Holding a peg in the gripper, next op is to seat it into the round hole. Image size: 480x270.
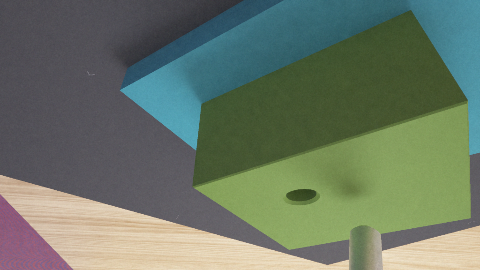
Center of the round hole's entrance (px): (301, 197)
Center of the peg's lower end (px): (365, 231)
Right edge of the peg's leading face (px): (375, 232)
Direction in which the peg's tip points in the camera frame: [0.29, -0.61, 0.73]

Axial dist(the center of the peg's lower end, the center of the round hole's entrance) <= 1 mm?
No
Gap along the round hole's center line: 12 mm
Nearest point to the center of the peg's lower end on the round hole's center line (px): (305, 226)
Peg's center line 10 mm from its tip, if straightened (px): (371, 257)
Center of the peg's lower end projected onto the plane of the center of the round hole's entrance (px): (357, 203)

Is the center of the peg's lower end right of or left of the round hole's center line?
Right

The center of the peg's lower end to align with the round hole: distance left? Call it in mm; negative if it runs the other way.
22

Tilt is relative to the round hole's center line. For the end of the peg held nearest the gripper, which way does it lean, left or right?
left

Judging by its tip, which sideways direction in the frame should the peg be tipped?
Left

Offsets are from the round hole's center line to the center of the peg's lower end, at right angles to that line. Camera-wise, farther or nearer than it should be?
Farther

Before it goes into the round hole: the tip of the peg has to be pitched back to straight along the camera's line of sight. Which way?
Toward the lens

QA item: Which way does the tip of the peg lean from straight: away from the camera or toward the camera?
The tip leans 16.8° away from the camera.
